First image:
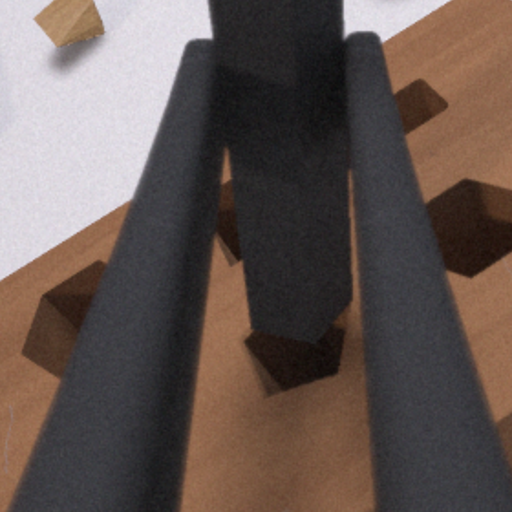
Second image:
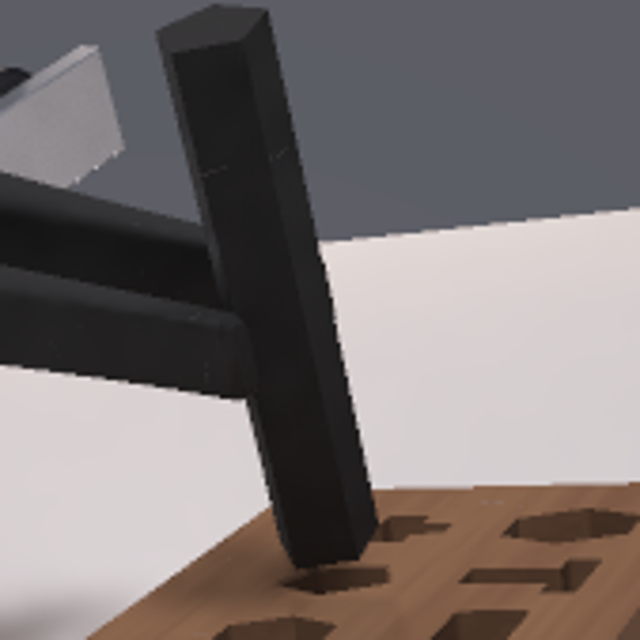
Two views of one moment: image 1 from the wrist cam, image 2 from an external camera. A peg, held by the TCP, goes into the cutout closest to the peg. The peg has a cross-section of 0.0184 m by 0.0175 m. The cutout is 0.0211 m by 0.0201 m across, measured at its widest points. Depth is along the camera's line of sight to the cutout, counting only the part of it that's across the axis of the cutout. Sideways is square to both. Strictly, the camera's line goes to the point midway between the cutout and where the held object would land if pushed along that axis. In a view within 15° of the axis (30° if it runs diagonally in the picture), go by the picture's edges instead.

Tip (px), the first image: [297, 302]
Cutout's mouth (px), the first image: [296, 337]
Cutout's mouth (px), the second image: [338, 577]
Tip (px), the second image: [328, 541]
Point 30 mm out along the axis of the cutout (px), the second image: [323, 416]
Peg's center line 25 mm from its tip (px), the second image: [301, 423]
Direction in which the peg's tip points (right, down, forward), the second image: [0.23, 0.78, 0.59]
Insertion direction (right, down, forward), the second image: [0.11, 0.95, 0.31]
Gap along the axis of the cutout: 7.8 mm
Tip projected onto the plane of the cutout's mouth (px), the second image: [332, 583]
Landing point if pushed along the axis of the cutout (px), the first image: [313, 325]
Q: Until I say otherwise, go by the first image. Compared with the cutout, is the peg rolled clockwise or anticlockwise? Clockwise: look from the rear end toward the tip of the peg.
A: Clockwise
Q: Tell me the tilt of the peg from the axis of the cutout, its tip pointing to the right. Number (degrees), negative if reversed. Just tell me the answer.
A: -20
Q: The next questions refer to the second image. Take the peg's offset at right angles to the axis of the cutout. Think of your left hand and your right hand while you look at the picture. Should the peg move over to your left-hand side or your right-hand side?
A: It should move over to the right-hand side.
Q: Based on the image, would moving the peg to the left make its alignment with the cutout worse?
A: Yes
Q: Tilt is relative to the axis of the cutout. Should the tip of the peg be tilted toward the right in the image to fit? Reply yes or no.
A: no
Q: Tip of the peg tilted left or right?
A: Right
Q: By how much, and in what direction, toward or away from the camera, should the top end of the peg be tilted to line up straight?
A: 19° away from the camera
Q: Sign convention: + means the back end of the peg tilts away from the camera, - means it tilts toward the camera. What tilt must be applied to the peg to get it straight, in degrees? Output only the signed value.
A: +19
